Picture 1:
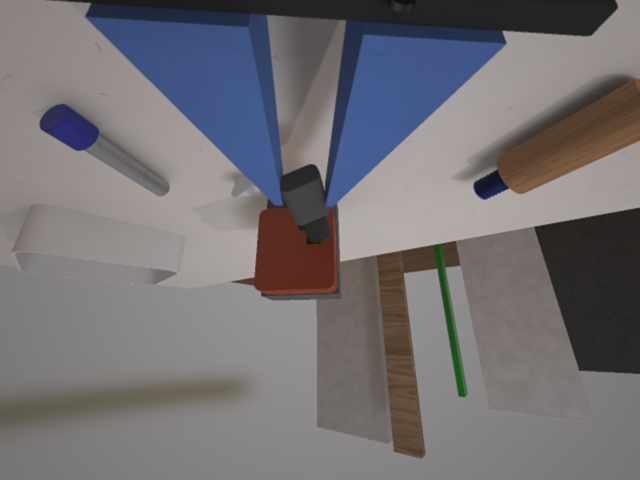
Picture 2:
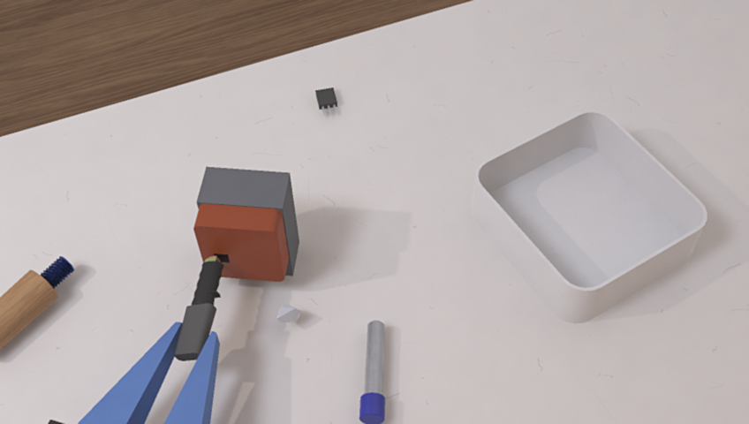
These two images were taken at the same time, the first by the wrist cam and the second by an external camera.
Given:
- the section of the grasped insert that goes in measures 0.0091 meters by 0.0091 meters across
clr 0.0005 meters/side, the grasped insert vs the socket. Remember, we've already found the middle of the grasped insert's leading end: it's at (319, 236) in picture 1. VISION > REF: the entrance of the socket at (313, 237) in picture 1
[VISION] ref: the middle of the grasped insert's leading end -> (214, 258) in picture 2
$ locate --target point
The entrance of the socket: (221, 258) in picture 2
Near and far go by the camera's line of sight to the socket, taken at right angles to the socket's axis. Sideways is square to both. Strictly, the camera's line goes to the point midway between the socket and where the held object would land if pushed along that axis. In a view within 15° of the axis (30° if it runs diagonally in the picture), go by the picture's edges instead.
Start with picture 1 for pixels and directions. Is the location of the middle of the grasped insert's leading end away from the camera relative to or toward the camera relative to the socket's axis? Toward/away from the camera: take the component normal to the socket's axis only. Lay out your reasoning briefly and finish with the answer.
Picture 1: tip at (319, 236), socket at (313, 237)
Picture 2: tip at (214, 258), socket at (221, 258)
Let g be the gap along the axis, d the offset away from picture 1's camera, and s the offset to the right in picture 1
s ≈ 4.4 mm
In picture 1 it looks -1.6 mm out along the axis: 0.37 g + 0.93 d - 0.03 s = -1.6
In picture 2 it looks 1.3 mm out along the axis: 0.85 g + 0.42 d + 0.33 s = 1.3
Solving: g = 0.7 mm, d = -1.9 mm
Final answer: toward
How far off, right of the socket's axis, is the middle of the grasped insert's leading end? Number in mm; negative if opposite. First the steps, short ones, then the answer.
Tip at (319, 236), socket at (313, 237)
Gap along the axis ≈ 0.8 mm
Pushed straight in, it lands at (320, 237)
Its miss has a component of 6.0 px right
Scale that way ≈ 1.35 px/mm
Offset = 6.0 / 1.35 = 4.4 mm
Final answer: 4.4
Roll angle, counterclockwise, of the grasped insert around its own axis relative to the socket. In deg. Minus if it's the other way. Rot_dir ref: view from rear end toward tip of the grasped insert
22
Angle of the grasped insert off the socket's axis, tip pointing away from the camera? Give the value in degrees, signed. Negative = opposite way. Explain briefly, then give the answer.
Tip at (319, 236)
50 mm back along its center line: (309, 206)
If it were straight, that would be at (307, 206)
The difference has a component of 0.6 px toward the camera
At about 1.58 px/mm, that's 0.6 / 1.58 = 0.4 mm
Its rear end leans asin(0.4 / 50) = 0° that way
Final answer: 0
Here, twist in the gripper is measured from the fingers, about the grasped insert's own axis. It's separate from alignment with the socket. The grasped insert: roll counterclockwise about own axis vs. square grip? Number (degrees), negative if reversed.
22
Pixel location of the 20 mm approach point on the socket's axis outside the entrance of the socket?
(308, 227)
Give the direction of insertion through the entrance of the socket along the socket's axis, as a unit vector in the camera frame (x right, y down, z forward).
[0.13, 0.34, 0.93]
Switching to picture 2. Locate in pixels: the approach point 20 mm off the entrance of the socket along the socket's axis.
(216, 281)
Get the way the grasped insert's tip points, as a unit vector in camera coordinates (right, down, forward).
[0.12, -0.79, 0.59]
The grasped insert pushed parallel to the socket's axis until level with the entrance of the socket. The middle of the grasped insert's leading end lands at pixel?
(215, 257)
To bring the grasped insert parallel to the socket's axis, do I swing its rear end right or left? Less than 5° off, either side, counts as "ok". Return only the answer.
ok
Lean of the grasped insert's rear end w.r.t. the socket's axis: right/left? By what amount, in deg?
left, 1°
